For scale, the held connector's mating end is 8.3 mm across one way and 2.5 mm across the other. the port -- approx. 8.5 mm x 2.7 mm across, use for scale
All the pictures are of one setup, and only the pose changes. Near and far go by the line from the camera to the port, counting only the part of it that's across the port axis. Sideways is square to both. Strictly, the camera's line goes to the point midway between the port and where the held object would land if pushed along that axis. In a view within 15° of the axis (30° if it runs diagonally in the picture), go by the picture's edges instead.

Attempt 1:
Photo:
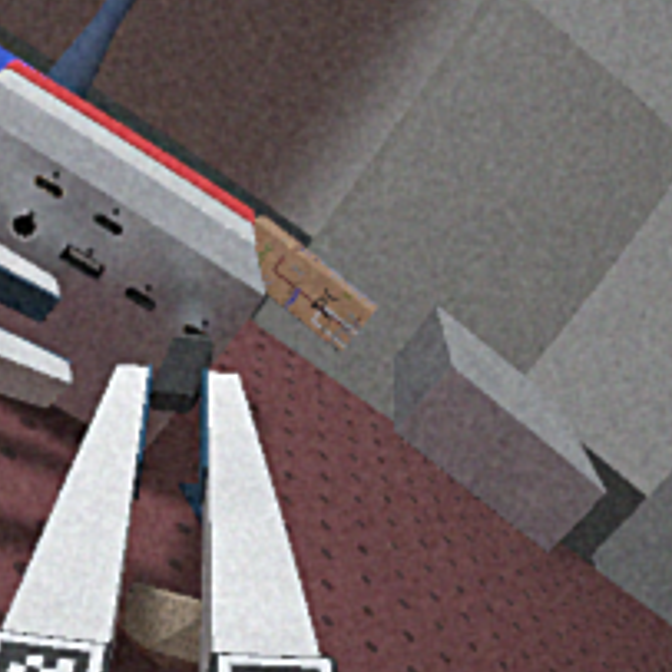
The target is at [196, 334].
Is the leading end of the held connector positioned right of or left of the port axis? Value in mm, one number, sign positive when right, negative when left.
0.0
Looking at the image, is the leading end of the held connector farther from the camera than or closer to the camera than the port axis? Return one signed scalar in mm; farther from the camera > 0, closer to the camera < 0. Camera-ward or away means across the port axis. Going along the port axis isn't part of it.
0.0
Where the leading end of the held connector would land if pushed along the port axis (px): [196, 334]

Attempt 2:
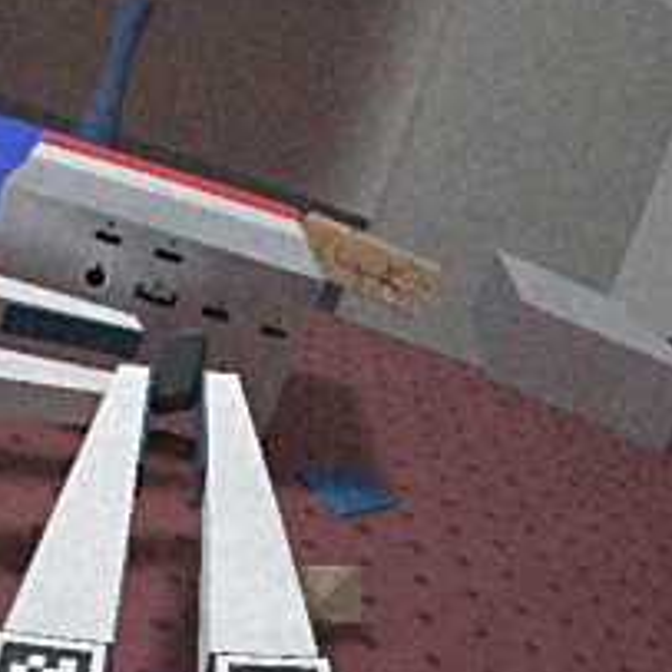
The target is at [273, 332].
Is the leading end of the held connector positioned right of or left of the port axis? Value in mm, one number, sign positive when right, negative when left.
-24.3
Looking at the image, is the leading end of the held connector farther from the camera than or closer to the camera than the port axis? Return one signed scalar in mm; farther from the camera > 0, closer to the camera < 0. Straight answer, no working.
-11.8
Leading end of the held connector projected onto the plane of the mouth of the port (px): [189, 307]

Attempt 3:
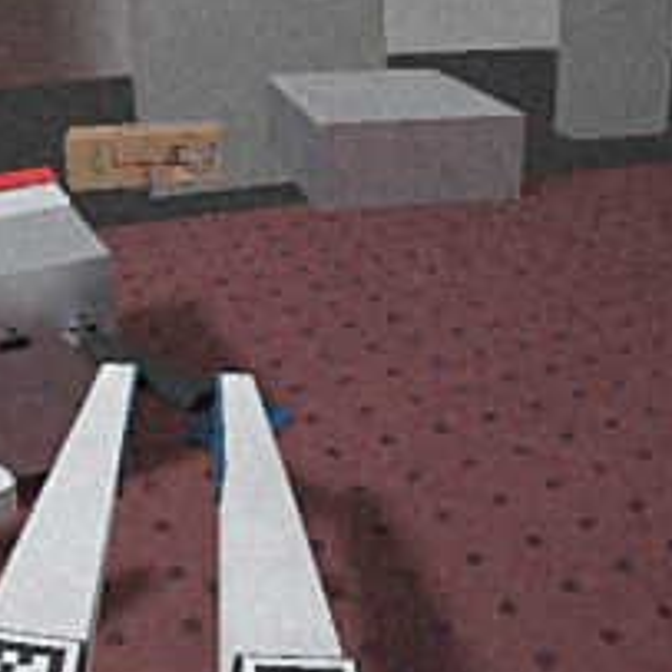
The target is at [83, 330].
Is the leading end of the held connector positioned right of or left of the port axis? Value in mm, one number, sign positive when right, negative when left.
-2.6
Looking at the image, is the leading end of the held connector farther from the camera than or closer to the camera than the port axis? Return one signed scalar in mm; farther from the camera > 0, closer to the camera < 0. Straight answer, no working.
-1.8
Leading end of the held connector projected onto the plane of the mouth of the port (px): [71, 330]

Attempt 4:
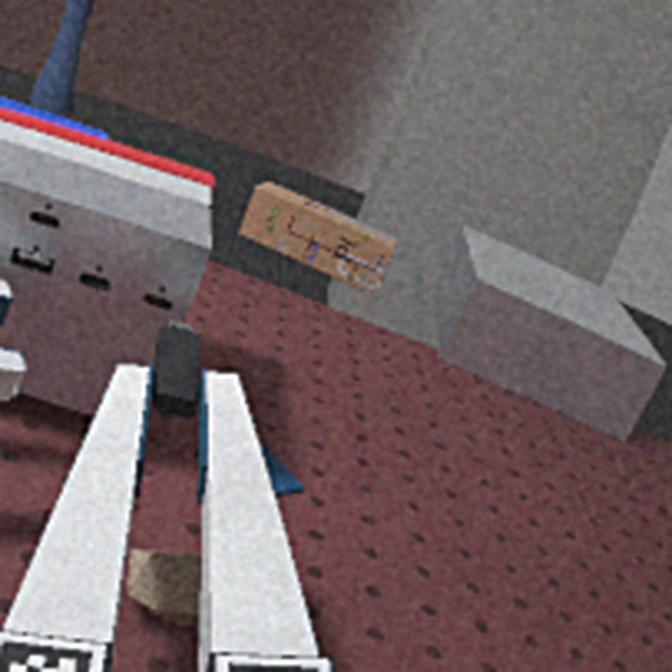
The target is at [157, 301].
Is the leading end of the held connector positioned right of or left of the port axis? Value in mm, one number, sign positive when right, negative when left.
6.6
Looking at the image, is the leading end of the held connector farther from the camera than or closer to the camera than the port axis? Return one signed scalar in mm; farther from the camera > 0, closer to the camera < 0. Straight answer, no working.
2.4
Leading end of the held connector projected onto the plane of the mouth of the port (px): [180, 311]

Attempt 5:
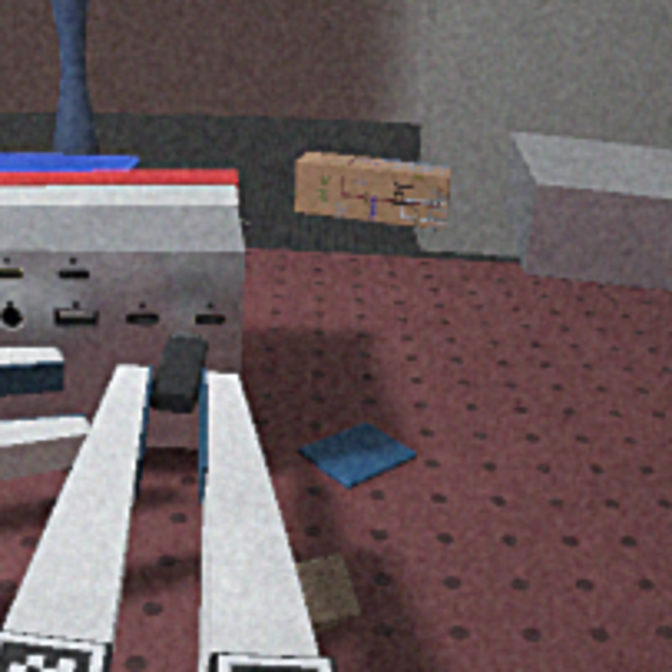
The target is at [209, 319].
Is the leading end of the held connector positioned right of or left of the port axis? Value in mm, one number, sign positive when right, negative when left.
-5.6
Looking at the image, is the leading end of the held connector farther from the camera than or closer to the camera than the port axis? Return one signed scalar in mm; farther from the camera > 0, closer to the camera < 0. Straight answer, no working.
3.1
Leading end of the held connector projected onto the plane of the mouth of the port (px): [189, 329]

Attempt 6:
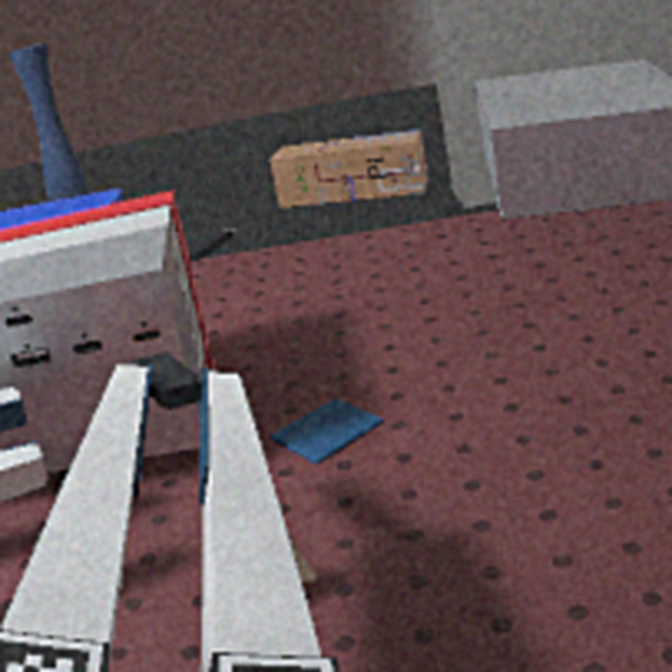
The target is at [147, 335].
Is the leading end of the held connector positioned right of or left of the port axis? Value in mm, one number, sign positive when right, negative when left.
0.9
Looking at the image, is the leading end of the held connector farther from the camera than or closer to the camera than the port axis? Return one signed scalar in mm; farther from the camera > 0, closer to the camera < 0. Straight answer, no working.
-3.4
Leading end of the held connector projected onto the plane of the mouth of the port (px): [151, 326]

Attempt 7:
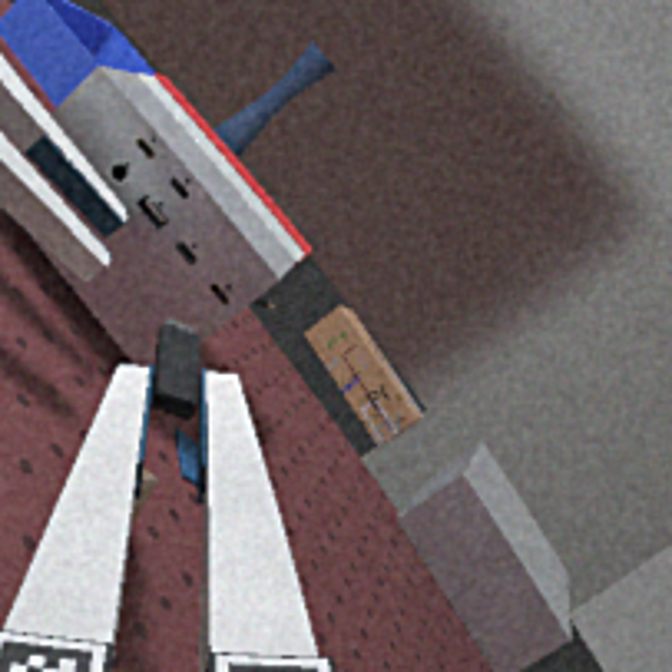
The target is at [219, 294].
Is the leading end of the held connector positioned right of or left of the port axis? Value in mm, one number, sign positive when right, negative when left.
3.0
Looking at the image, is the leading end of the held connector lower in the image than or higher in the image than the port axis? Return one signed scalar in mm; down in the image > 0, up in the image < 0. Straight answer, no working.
-2.9
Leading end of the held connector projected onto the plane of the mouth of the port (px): [228, 286]

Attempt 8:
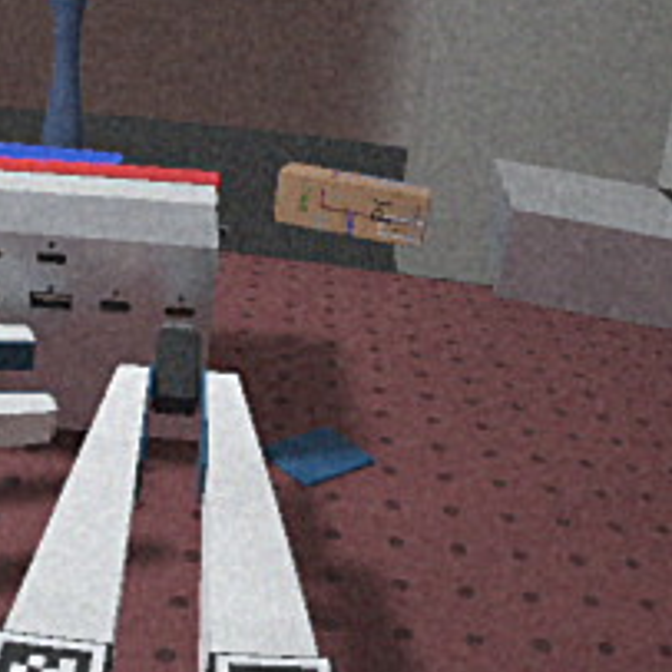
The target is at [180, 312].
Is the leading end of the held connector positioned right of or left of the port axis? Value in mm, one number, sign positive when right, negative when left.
0.0
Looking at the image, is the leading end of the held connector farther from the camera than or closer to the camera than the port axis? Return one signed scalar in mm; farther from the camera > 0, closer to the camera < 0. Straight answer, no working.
0.0
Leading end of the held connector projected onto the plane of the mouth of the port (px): [180, 312]
